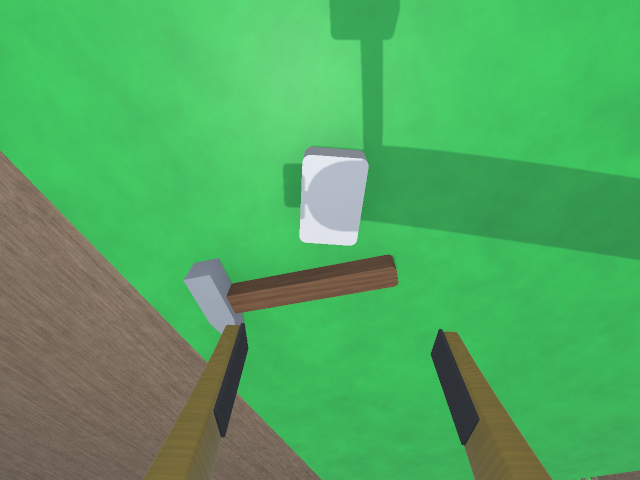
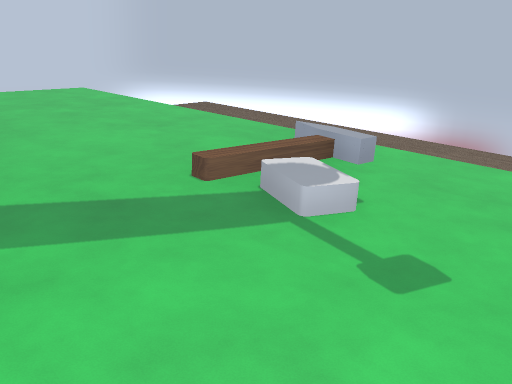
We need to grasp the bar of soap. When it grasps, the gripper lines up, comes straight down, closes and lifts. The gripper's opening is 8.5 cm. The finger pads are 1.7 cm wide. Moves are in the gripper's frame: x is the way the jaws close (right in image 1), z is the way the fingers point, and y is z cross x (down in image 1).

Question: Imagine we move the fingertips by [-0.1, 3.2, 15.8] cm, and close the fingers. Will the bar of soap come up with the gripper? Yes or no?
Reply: Yes

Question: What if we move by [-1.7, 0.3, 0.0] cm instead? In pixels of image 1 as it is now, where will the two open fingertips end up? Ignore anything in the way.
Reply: [210, 338] and [395, 344]

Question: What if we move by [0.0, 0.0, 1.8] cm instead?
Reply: [254, 307] and [423, 312]

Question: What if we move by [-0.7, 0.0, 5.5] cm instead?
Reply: [256, 263] and [396, 268]

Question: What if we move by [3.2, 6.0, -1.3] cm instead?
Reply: [314, 435] and [478, 440]
